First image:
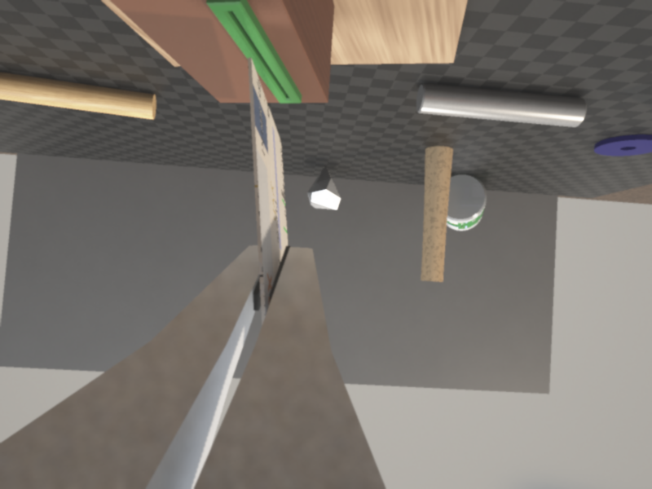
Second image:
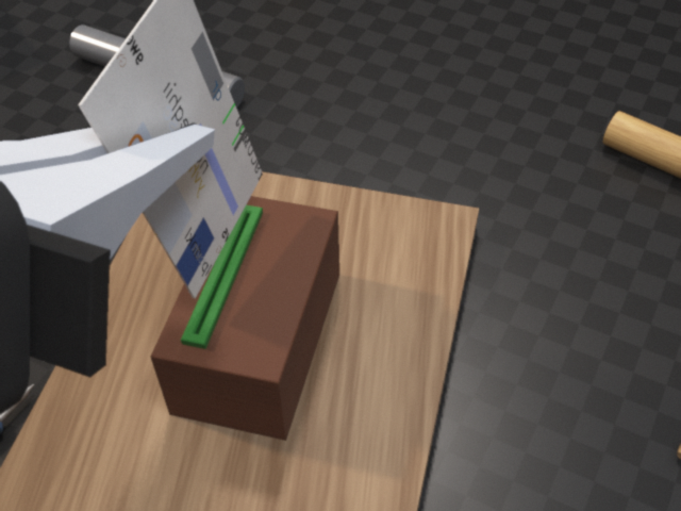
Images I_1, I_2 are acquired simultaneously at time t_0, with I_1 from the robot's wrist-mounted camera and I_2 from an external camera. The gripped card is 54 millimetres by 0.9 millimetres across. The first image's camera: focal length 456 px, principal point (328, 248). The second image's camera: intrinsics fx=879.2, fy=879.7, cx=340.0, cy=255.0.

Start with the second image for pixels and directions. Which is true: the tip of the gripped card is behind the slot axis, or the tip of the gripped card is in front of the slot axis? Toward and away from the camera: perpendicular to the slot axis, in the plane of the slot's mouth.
Behind
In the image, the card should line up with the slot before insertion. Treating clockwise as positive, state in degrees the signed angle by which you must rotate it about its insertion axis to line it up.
-8°
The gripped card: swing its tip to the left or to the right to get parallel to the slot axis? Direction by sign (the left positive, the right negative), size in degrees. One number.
11
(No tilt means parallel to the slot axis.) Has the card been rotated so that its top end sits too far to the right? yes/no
no
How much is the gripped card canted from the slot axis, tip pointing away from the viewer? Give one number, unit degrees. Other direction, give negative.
1
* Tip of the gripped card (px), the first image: (267, 107)
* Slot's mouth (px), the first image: (264, 64)
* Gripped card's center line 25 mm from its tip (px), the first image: (272, 184)
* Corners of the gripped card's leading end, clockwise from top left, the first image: (248, 60), (252, 60), (280, 140), (278, 140)
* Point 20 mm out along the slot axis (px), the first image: (259, 131)
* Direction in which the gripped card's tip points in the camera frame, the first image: [-0.08, -0.98, 0.17]
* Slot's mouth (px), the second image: (223, 269)
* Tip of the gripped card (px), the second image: (229, 233)
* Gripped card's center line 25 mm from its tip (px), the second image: (206, 185)
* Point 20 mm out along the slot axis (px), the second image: (216, 229)
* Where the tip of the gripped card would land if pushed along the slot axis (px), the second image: (232, 252)
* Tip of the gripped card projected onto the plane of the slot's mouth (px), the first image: (269, 76)
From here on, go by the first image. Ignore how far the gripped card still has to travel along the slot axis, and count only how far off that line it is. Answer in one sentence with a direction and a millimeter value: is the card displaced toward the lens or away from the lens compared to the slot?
It is displaced 7 mm away from the lens.
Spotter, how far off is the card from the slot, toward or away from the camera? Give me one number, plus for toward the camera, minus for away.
-7 mm
